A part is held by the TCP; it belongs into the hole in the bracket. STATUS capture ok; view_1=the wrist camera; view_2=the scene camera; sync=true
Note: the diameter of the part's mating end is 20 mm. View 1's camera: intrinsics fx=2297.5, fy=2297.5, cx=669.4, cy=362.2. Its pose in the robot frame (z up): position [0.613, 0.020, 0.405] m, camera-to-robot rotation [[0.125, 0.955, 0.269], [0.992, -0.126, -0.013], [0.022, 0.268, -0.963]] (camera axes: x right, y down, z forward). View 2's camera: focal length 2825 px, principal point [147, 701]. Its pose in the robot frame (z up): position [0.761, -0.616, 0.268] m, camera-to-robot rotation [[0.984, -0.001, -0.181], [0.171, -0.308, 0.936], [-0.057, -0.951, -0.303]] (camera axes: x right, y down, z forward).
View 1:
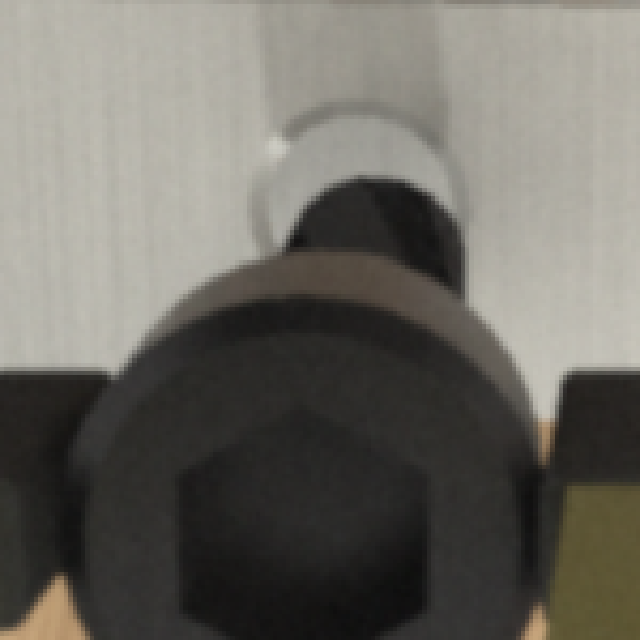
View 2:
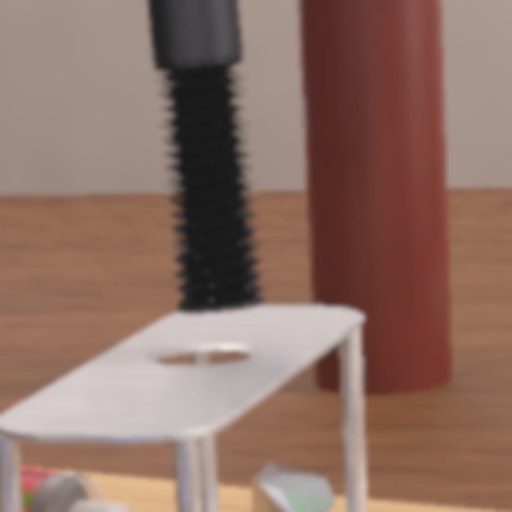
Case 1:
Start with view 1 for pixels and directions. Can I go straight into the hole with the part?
Not yet. Swing the part's back end 3° to the left and 4° toward the bottom of the picture, pivoting on its tip. Shift the part 2.7 mm to the left and 3.9 mm toward the top of the picture. Then push it straight in.
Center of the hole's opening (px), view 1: [359, 210]
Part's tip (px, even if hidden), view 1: [376, 263]
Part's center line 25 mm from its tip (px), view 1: [365, 305]
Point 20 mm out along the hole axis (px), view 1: [338, 249]
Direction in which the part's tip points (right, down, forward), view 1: [-0.08, -0.20, 0.98]
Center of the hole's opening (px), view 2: [203, 354]
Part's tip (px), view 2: [221, 308]
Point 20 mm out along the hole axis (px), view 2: [198, 263]
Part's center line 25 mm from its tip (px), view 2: [210, 191]
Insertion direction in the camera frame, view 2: [0.06, 0.95, 0.30]
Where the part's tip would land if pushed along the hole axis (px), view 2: [223, 352]
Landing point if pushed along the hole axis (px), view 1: [384, 244]
